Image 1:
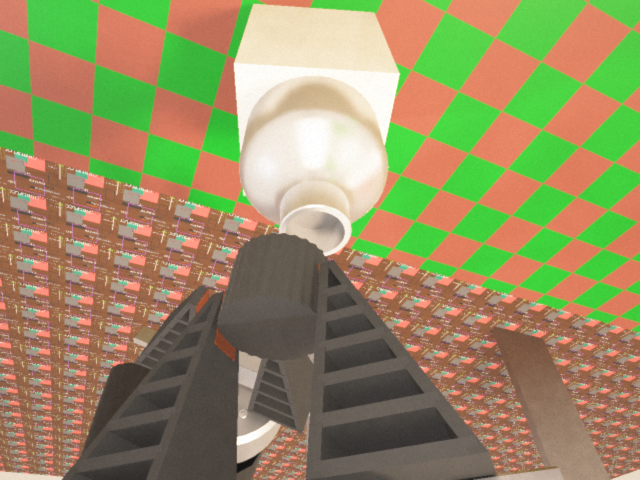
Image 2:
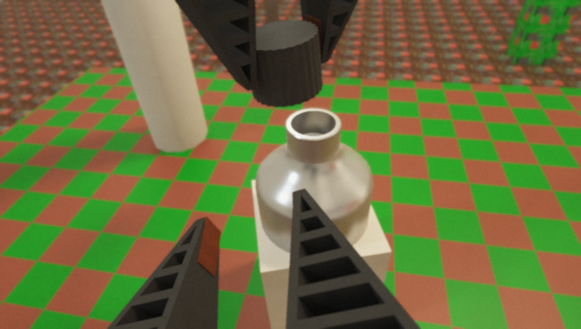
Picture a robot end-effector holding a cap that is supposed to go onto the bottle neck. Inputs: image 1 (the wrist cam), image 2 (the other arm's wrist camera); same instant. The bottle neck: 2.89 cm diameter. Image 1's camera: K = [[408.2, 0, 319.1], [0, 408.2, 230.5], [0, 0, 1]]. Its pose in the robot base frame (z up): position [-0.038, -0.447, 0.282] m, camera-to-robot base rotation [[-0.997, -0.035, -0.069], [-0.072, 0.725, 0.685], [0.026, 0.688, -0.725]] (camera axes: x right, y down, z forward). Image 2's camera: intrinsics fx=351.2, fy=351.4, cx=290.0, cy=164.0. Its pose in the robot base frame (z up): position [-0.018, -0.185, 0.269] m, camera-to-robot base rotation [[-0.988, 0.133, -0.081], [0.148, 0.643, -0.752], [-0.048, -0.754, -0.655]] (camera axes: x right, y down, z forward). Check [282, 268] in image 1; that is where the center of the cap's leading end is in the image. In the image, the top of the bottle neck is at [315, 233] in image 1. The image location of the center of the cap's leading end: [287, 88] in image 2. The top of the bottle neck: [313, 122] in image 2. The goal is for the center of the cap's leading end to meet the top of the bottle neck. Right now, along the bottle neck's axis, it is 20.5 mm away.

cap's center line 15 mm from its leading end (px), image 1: [277, 301]
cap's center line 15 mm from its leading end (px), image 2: [283, 59]
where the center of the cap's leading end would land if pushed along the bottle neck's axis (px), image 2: [289, 123]
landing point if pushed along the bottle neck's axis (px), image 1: [284, 228]
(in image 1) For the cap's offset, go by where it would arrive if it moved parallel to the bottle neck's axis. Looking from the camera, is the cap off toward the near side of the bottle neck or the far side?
Near side
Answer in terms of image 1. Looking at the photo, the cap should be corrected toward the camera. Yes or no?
No
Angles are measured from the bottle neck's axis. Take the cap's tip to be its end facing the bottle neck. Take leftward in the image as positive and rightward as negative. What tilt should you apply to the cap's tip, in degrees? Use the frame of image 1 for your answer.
5°
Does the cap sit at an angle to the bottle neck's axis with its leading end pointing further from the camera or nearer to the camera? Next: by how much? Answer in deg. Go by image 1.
1° further
